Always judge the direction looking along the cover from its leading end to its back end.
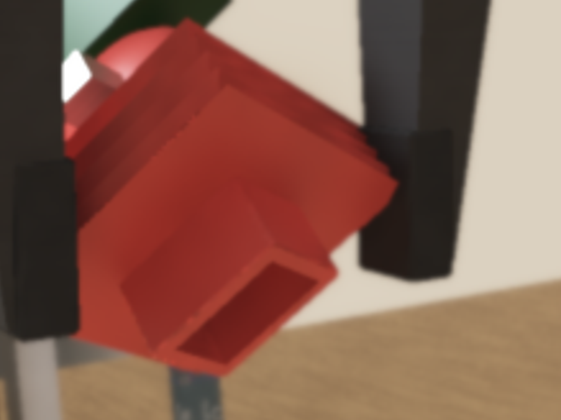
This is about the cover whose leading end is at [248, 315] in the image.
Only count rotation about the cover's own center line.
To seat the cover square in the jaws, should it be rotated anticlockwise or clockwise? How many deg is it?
30 degrees anticlockwise

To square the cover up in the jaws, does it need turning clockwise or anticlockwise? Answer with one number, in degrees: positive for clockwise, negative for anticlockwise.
-30
